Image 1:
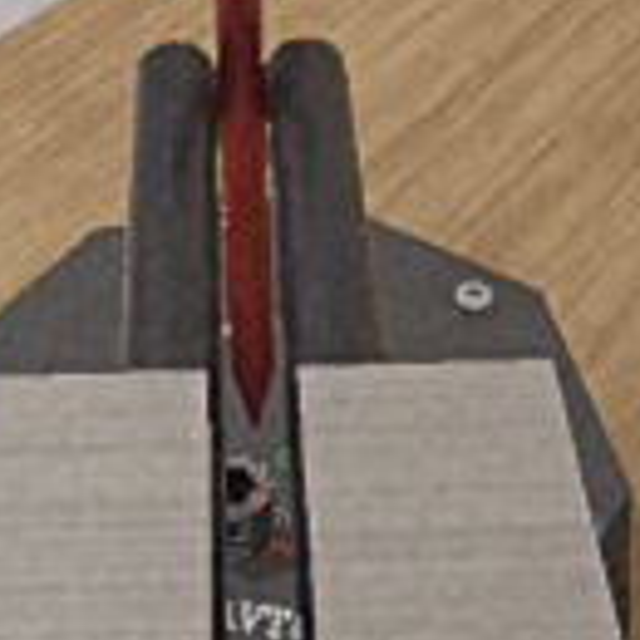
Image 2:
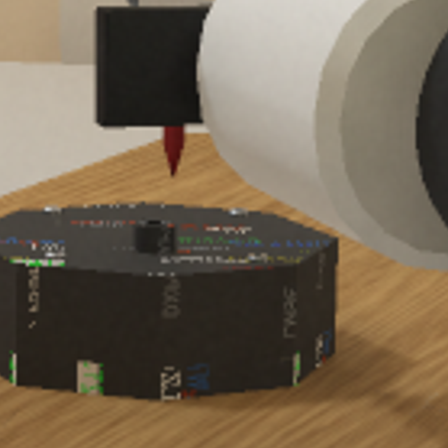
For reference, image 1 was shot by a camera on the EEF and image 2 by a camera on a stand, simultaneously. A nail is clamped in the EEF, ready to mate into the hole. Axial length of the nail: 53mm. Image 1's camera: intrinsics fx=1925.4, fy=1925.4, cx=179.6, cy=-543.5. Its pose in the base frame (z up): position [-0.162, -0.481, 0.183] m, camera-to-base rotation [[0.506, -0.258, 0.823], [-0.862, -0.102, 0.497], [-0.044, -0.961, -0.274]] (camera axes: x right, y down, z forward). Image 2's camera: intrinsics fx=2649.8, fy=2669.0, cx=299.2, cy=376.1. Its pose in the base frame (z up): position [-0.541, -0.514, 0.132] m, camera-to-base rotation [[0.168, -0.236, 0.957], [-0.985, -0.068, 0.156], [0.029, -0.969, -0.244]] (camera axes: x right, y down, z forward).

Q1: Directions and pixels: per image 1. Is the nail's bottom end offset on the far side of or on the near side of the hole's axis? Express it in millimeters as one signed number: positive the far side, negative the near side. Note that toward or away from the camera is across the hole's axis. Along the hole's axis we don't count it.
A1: -3.1

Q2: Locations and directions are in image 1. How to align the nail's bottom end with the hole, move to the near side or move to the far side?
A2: Far side

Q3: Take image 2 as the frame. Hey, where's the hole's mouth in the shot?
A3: [154, 223]

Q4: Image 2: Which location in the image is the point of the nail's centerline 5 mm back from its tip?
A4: [173, 151]

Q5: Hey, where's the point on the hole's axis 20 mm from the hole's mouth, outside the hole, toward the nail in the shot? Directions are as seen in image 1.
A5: [222, 319]

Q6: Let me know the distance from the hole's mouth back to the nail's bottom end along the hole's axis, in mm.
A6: 10.0 mm

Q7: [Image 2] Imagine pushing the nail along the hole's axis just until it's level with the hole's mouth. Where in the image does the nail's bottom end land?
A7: [172, 225]

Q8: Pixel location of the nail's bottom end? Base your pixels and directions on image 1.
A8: [255, 425]

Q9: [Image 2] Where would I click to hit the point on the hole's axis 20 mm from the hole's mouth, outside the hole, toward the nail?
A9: [156, 124]

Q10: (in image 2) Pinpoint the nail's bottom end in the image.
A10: [173, 176]

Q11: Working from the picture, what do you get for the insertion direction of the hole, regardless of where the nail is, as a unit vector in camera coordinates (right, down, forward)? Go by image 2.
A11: [-0.03, 0.97, 0.24]

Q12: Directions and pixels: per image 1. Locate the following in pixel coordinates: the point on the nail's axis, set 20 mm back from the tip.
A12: [248, 252]

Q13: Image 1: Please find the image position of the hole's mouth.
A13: [230, 485]

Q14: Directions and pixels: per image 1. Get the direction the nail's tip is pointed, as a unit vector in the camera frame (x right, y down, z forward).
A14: [0.04, 0.96, 0.27]

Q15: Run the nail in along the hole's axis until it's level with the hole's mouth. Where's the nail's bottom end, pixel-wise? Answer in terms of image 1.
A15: [258, 508]

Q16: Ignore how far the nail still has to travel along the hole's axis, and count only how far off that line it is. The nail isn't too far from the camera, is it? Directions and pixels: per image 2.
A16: No, it isn't.

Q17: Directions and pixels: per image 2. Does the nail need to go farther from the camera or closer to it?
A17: Farther from the camera, by 2.1 mm.
